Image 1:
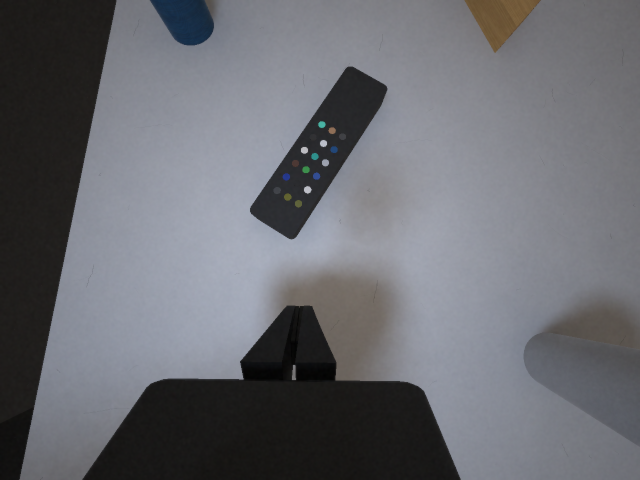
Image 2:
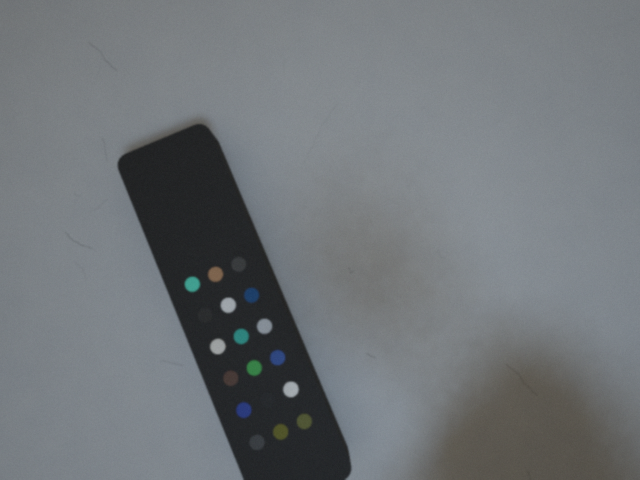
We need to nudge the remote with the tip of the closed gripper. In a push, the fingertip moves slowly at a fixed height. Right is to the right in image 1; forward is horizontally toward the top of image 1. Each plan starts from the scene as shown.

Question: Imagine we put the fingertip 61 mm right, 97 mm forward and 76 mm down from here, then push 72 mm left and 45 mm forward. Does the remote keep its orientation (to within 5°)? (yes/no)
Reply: no

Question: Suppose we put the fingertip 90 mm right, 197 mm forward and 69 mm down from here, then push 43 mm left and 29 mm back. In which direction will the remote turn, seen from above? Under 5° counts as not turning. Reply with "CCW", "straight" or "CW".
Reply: CCW

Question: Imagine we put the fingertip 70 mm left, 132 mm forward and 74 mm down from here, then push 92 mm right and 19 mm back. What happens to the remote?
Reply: It slides, and turns counterclockwise by about 40° (seen from above).

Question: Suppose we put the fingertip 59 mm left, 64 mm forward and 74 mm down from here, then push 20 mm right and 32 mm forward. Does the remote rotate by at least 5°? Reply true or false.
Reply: false
